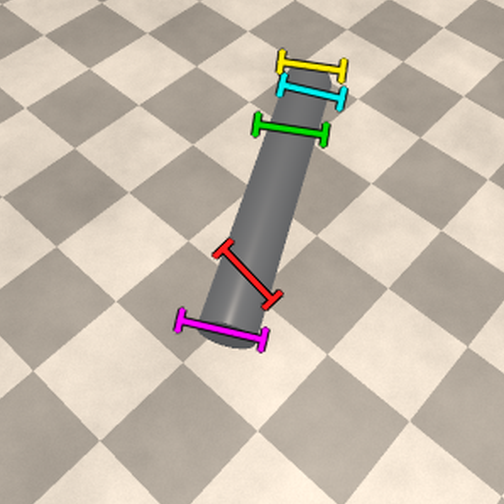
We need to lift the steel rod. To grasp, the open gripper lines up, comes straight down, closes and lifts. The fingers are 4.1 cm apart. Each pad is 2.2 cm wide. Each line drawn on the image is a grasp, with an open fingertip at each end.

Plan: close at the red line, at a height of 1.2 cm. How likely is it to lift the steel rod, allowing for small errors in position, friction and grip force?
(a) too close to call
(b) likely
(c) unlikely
c
